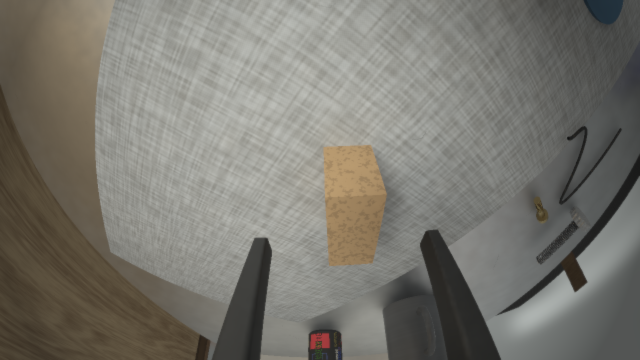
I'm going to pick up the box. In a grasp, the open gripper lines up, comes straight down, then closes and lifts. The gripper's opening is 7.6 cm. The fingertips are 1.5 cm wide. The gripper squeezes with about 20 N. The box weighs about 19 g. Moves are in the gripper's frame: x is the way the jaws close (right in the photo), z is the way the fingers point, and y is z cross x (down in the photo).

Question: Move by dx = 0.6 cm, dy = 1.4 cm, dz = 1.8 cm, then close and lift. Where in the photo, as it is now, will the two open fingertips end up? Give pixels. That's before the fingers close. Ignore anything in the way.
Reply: (288, 233) and (417, 227)

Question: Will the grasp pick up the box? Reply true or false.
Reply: true

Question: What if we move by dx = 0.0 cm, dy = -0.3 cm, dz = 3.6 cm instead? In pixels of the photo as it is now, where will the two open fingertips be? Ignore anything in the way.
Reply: (277, 191) and (406, 186)

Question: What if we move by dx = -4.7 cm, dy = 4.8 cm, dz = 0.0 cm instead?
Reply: (219, 281) and (330, 285)

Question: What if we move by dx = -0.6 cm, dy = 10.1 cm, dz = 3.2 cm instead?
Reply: (290, 278) and (374, 275)

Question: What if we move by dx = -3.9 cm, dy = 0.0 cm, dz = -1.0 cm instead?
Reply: (194, 257) and (347, 260)

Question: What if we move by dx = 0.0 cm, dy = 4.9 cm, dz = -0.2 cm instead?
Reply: (285, 288) and (401, 282)

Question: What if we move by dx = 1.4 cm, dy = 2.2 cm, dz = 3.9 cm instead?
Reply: (304, 214) and (416, 209)

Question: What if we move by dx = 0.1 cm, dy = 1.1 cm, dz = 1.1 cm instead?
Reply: (278, 240) and (414, 234)

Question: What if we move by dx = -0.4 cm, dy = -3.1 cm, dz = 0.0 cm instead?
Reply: (246, 200) and (433, 193)
